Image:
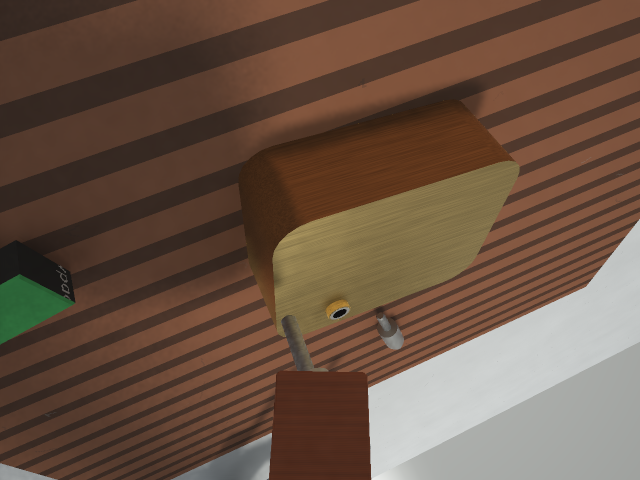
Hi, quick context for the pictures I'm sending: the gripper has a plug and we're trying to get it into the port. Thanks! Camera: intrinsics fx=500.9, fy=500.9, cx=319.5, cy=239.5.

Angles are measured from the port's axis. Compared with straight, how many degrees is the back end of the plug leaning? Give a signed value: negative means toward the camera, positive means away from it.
-7°
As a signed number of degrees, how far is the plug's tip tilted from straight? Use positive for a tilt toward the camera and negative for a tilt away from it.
-7°
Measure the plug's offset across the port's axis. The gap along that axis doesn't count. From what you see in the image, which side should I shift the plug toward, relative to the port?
The right
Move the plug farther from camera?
Yes
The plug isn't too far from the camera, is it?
No, it isn't.
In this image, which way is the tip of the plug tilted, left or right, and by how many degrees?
Right, 3 degrees
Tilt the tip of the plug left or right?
Left
